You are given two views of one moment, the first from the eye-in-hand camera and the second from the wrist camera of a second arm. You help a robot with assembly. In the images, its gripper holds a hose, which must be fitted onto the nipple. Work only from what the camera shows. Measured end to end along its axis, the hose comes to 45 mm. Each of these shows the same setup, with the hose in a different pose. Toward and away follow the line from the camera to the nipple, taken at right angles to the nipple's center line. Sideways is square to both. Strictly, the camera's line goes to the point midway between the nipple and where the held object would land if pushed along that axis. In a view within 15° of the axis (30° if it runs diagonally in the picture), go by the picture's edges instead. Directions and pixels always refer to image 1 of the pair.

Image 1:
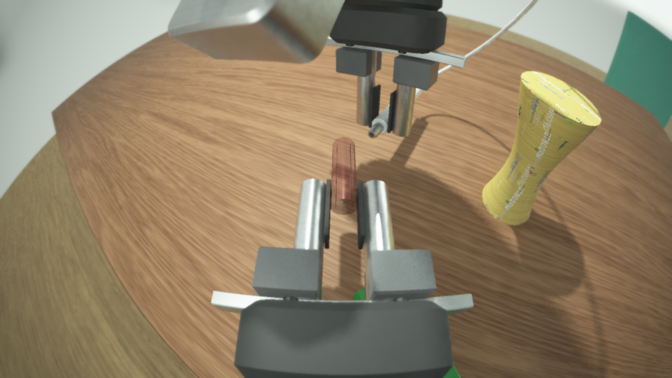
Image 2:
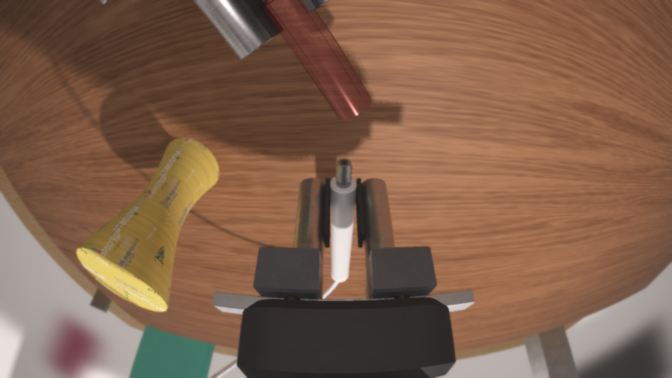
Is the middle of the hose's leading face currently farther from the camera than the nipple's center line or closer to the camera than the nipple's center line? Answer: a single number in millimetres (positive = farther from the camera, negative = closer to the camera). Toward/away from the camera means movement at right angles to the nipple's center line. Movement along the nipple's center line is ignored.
-6

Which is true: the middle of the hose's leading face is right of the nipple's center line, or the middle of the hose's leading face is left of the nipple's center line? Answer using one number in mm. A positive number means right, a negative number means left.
-8

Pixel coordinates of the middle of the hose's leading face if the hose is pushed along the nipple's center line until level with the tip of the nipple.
[368, 121]

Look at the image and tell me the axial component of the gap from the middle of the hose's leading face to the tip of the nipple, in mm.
32

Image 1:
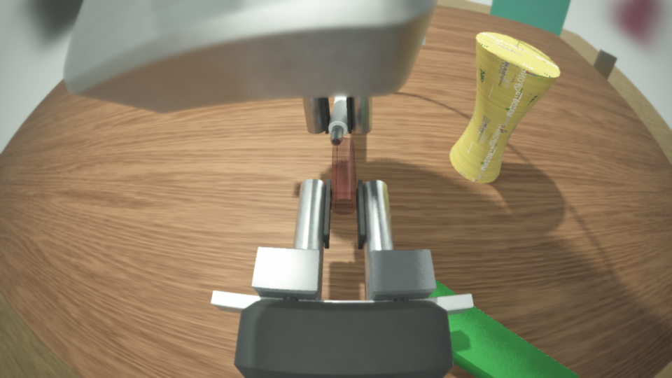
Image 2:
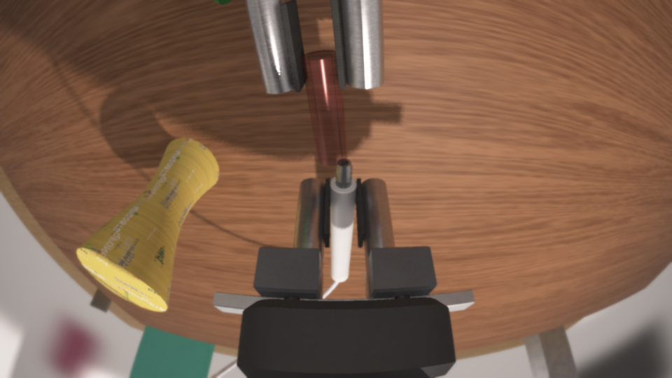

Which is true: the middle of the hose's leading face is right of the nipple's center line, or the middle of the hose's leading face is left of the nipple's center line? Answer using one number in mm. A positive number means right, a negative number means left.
5

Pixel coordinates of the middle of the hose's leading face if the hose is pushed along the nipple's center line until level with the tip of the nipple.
[344, 142]

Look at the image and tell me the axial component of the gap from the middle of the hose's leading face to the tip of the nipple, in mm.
3

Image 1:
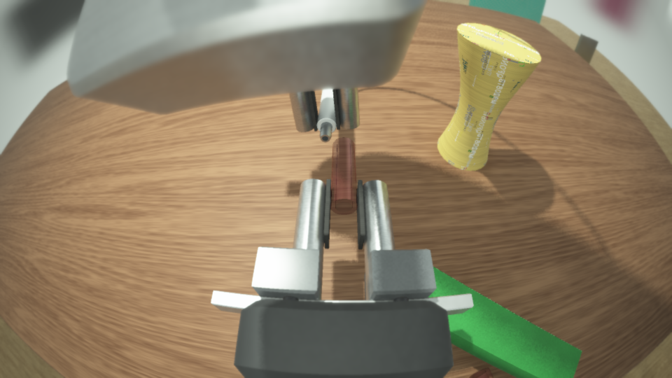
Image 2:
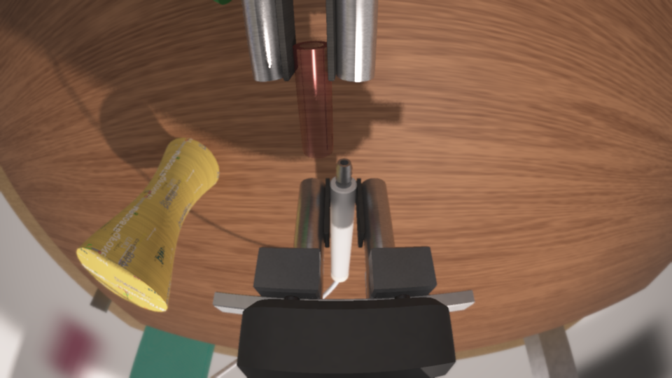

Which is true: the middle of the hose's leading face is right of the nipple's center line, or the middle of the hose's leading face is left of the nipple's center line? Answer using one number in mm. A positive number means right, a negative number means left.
11

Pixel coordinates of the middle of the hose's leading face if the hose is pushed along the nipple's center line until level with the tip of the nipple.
[343, 139]

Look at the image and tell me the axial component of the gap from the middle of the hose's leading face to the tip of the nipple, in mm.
6

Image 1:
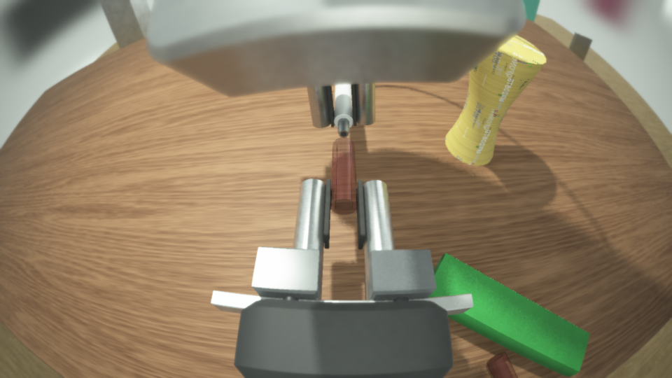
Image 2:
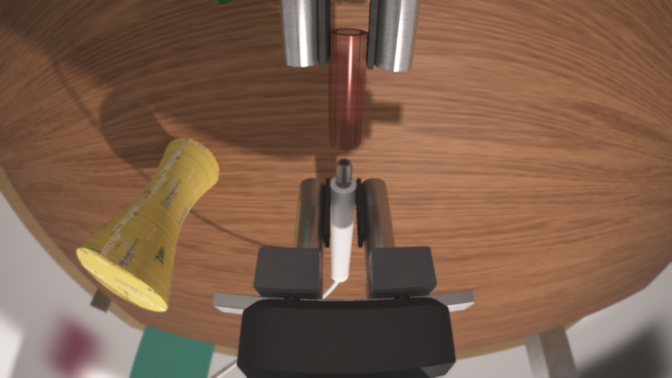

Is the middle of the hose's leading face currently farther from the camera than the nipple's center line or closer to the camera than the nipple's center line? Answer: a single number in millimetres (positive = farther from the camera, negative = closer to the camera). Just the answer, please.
0

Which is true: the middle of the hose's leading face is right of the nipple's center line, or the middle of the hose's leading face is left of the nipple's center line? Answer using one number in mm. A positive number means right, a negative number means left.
0

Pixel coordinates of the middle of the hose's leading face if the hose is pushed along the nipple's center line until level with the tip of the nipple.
[343, 134]

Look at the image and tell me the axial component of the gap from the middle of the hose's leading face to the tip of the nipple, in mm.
11

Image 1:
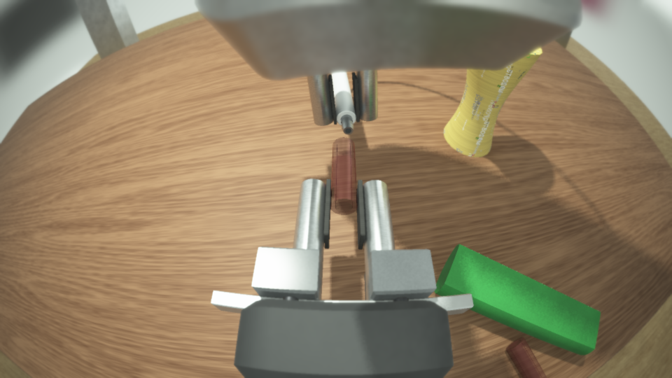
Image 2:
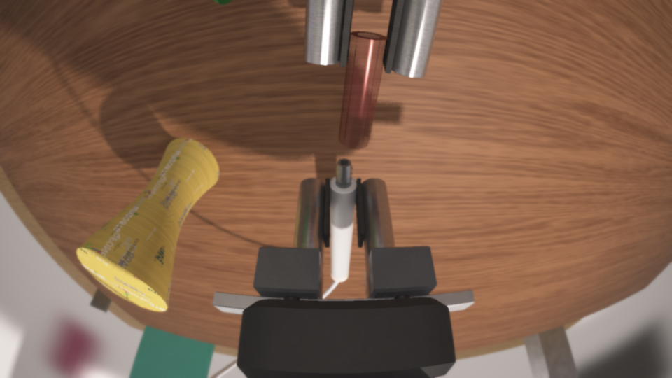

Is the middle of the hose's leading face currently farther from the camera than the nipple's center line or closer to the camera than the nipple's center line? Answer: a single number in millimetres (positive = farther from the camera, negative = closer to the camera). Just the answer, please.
3

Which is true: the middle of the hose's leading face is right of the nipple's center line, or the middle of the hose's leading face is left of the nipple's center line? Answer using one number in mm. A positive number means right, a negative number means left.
-4

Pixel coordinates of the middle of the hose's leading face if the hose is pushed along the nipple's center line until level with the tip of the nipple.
[342, 135]

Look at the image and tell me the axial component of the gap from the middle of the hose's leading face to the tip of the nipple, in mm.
10

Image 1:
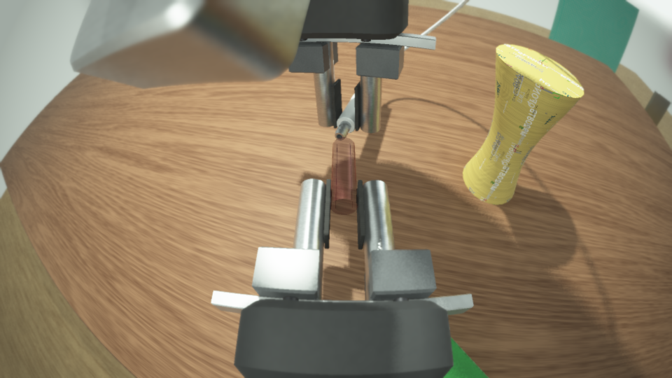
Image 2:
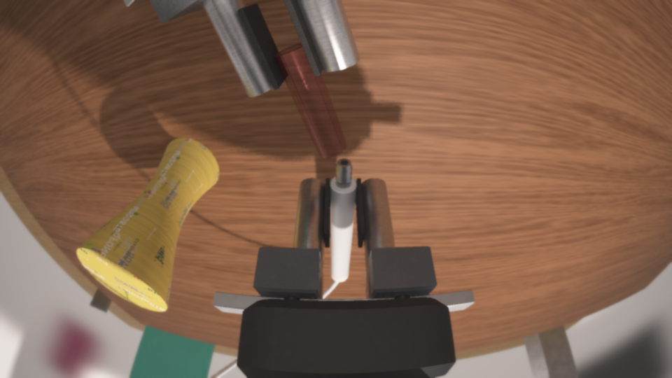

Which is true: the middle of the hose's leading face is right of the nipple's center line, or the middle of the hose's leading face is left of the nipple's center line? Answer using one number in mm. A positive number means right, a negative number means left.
5

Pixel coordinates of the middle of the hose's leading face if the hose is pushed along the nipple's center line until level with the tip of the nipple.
[347, 138]

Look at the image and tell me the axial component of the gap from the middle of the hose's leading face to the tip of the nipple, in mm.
7
